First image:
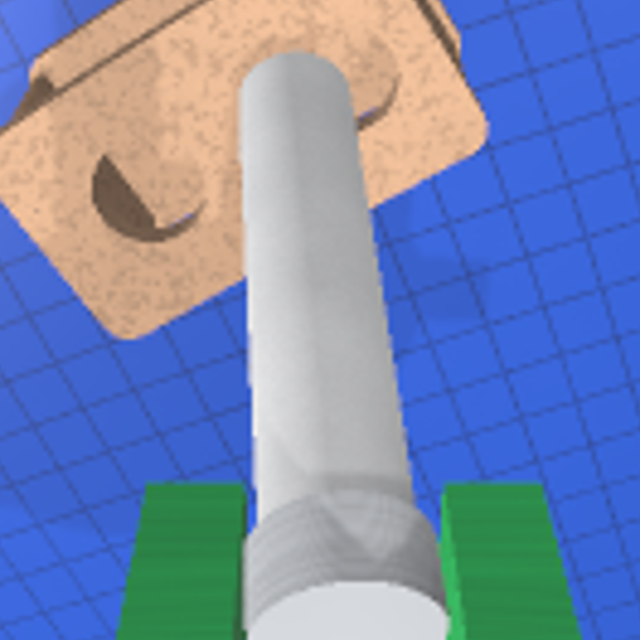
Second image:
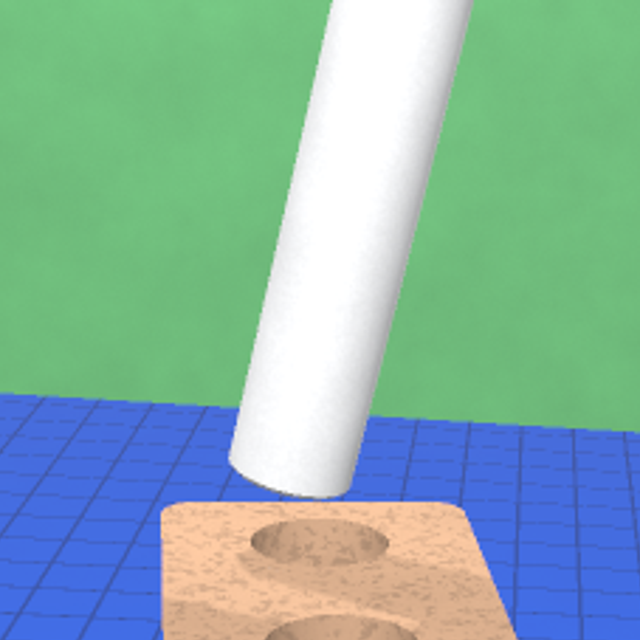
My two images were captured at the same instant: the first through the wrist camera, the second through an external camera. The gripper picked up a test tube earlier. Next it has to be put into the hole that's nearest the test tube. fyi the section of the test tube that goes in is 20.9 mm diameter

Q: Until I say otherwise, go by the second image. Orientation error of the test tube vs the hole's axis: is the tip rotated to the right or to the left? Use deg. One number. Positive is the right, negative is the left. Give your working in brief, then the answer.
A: Tip at [288, 476]
50 mm back along its center line: [356, 194]
If it were straight, that would be at [288, 181]
The difference has a component of 68.1 px to the right
At about 6.32 px/mm, that's 68.1 / 6.32 = 10.8 mm
Its rear end leans asin(10.8 / 50) = 12° that way, so its tip points to the left
Answer: -12

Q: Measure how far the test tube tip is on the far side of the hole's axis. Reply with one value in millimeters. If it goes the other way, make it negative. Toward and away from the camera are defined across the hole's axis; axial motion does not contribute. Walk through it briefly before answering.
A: The second image: tip at [288, 476], hole at [320, 541]
The first image: tip at [294, 96], hole at [338, 79]
Let g be the gap along the axis, d the offset away from the second image's camera, and s the offset to the right in the second image
s ≈ -5.4 mm
In the second image it looks 11.1 mm out along the axis: 0.94 g + 0.35 d = 11.1
In the first image it looks -8.3 mm across the axis (right is positive): 0.9 d + 0.43 s = -8.3
Solving: g = 14.3 mm, d = -6.6 mm
Answer: -6.6
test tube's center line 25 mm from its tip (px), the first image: [302, 173]
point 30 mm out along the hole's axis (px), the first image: [340, 135]
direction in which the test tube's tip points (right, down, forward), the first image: [-0.07, -0.76, 0.65]
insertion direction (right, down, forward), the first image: [0.00, -0.61, 0.79]
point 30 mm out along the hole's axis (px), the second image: [321, 377]
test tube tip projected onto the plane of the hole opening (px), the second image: [289, 554]
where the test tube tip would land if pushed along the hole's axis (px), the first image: [295, 71]

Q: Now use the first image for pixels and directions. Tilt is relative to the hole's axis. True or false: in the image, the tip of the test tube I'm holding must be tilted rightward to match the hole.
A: True

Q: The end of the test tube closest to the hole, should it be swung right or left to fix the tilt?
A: It should be swung right.
